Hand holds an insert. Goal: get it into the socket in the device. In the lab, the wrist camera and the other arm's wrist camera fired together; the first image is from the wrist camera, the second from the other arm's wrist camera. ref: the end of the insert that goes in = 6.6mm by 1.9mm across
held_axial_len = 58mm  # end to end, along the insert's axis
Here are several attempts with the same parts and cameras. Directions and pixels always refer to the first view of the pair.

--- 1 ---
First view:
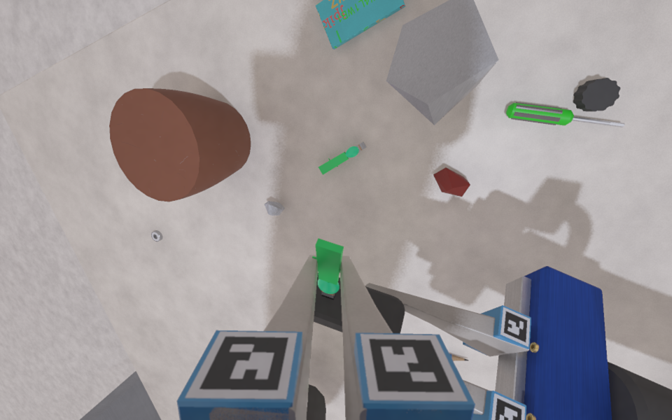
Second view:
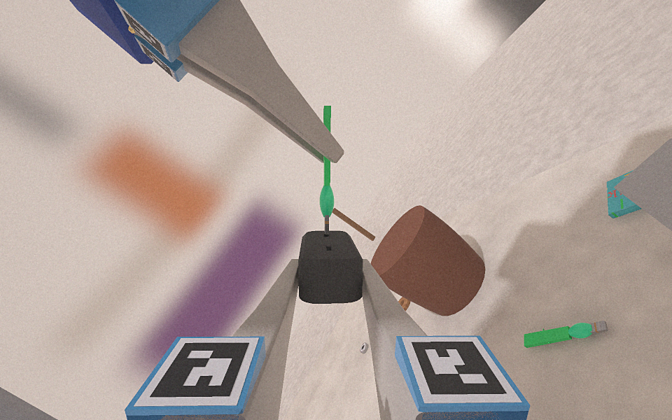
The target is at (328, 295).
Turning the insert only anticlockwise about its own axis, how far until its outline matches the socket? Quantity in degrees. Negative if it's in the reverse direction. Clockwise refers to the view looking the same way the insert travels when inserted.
0.0
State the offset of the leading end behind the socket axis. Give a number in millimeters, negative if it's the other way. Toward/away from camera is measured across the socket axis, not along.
0.0
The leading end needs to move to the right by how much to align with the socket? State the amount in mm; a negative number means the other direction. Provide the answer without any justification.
0.0
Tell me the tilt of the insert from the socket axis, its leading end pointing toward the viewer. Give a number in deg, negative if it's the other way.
0.1
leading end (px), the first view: (328, 294)
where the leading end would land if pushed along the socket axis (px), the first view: (328, 295)

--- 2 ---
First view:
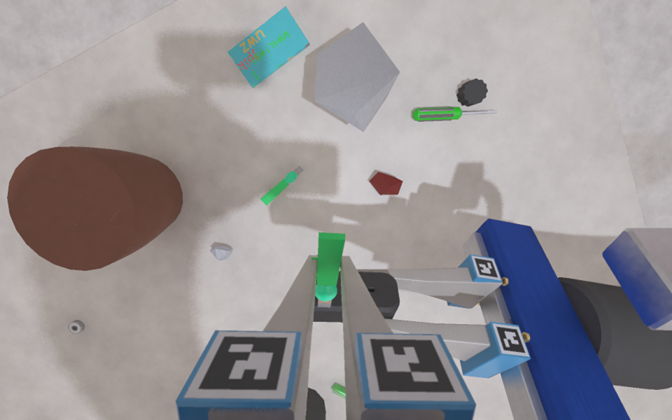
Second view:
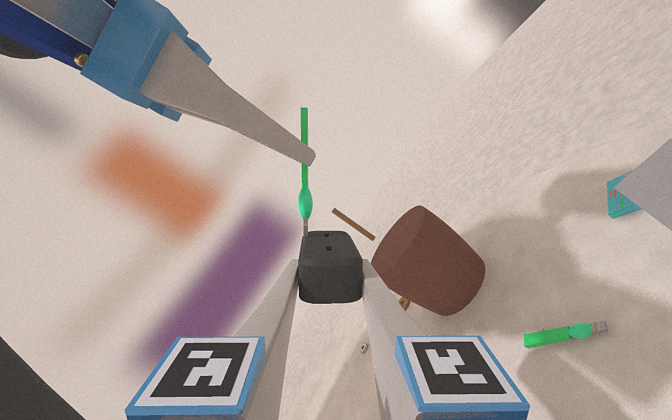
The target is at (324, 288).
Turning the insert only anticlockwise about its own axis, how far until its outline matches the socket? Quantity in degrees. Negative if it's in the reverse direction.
0.4
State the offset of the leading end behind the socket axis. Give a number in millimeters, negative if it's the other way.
-10.1
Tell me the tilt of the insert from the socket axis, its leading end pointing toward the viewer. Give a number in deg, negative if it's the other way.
0.0
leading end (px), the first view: (324, 305)
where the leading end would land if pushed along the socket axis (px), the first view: (324, 305)

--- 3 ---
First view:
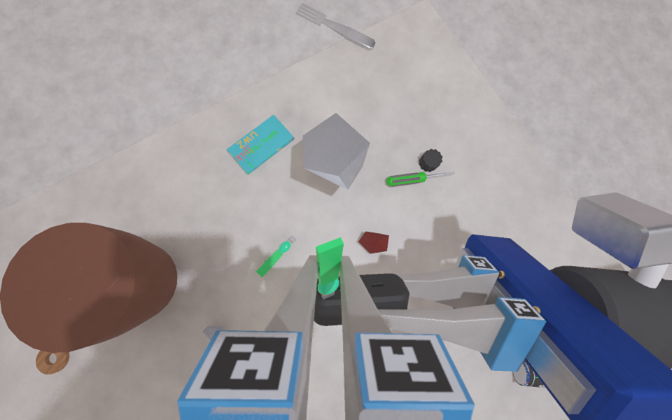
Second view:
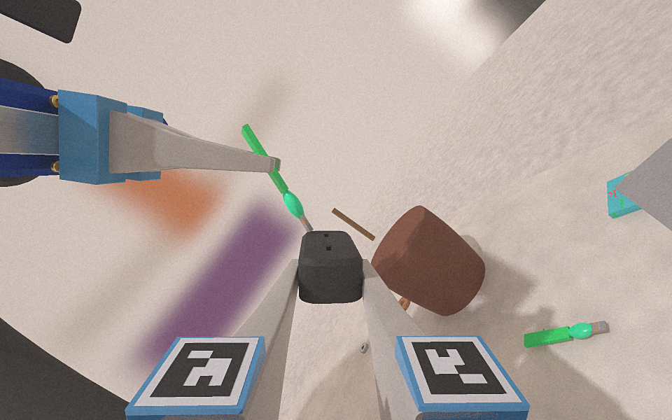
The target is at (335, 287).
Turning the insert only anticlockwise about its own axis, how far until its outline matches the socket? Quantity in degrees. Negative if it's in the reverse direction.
-18.3
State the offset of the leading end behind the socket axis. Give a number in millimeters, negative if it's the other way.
-8.4
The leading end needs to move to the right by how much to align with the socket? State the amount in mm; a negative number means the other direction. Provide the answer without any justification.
3.9
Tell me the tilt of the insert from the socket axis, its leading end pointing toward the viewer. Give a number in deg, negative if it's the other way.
-32.2
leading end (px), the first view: (327, 295)
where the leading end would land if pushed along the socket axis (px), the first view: (327, 297)

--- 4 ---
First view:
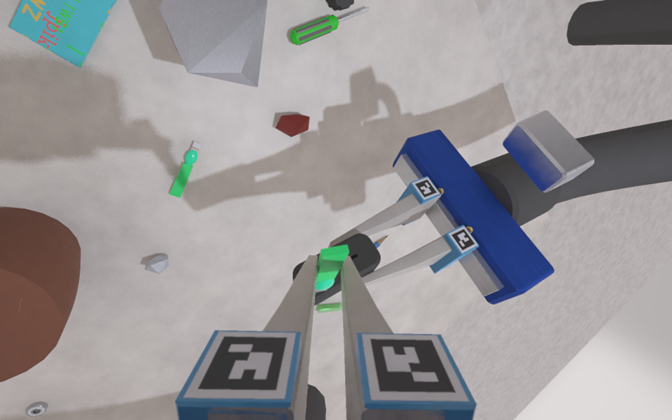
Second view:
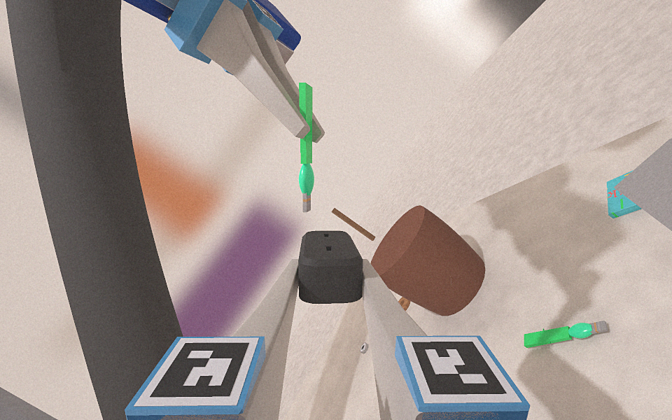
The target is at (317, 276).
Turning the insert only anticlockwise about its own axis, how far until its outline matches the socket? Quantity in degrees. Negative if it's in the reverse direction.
17.4
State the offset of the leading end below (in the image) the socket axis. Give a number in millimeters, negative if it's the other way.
10.5
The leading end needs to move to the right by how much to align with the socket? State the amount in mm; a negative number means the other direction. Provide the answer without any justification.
-1.1
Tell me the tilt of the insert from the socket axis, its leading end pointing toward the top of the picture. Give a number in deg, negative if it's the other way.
-1.5
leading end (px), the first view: (320, 289)
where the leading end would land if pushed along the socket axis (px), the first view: (319, 294)

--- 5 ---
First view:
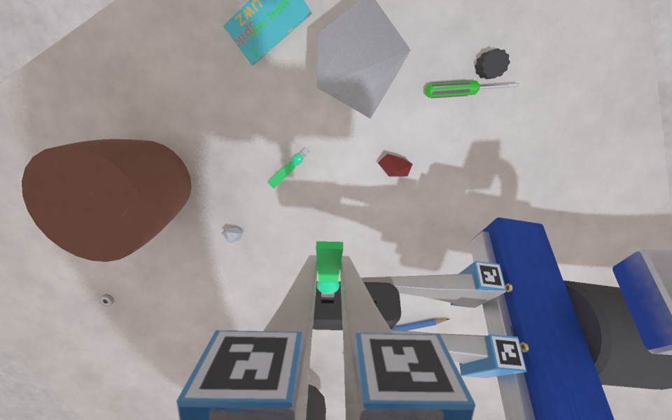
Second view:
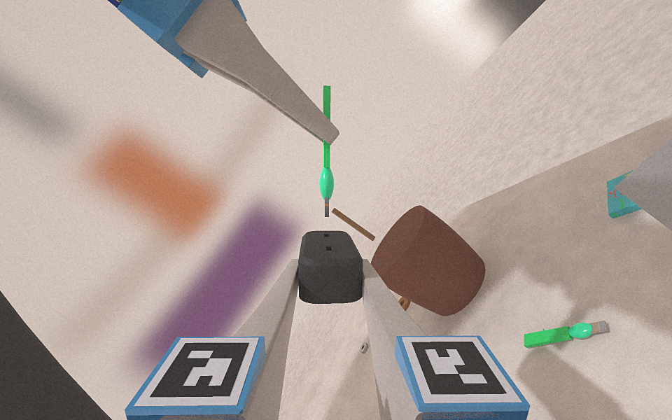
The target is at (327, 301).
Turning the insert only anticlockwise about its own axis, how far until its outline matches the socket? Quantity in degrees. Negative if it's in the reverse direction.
0.0
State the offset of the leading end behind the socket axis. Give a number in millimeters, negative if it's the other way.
0.0
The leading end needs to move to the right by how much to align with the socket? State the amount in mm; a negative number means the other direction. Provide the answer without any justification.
0.0
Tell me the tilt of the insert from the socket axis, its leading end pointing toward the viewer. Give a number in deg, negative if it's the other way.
0.0
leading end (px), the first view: (327, 295)
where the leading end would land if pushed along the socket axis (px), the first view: (327, 301)
